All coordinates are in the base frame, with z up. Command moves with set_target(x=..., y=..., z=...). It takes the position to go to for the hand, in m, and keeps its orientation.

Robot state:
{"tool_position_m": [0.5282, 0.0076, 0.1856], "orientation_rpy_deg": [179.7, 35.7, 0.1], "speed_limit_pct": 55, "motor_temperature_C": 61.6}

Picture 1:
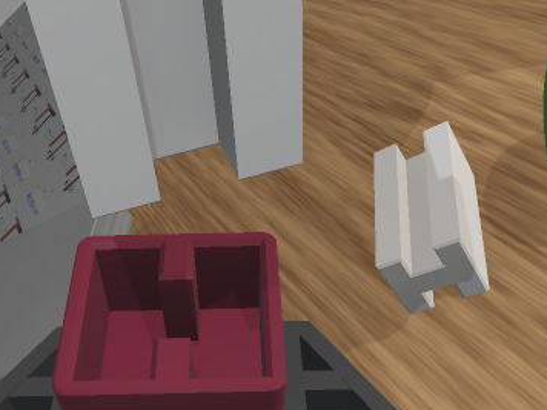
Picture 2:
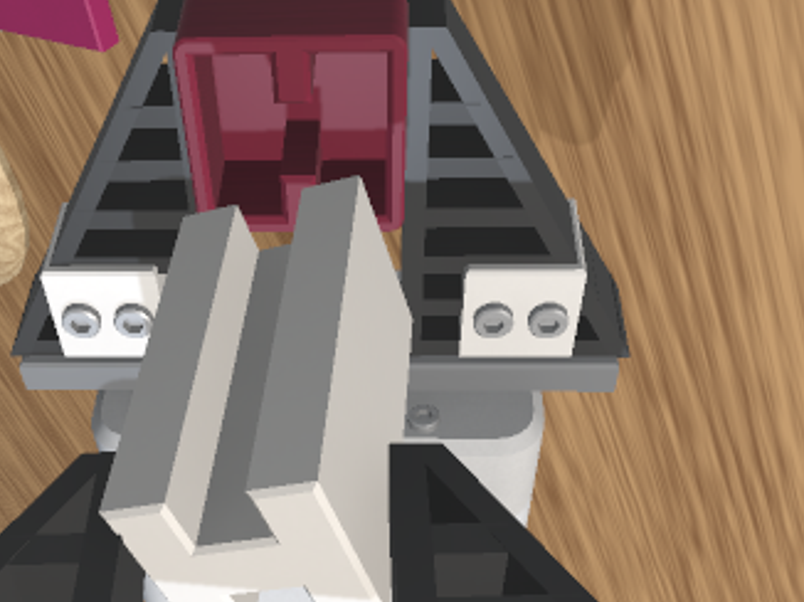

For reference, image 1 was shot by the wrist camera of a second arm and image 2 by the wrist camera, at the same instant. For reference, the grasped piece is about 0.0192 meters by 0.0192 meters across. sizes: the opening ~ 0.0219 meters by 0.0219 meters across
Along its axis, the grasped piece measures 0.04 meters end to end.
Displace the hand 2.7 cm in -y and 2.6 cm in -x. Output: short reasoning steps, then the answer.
Now at [0.5282, 0.0076, 0.1856]
Move by [-0.0260, -0.0270, 0.0000]
x: 0.5282 - 0.0260 = 0.5022
y: 0.0076 - 0.0270 = -0.0194
z: 0.1856 + 0.0000 = 0.1856
Answer: set_target(x=0.5022, y=-0.0194, z=0.1856)
